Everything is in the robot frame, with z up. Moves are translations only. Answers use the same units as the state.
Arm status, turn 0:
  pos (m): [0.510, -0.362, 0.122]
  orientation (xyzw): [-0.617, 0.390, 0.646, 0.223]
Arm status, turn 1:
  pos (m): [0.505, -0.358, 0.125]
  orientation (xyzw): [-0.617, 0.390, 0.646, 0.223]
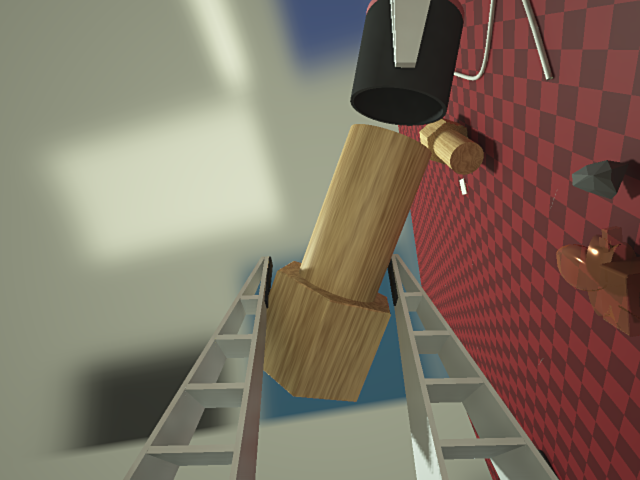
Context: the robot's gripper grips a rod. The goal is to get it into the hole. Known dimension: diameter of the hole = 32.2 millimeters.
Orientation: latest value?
[-0.617, 0.390, 0.646, 0.223]
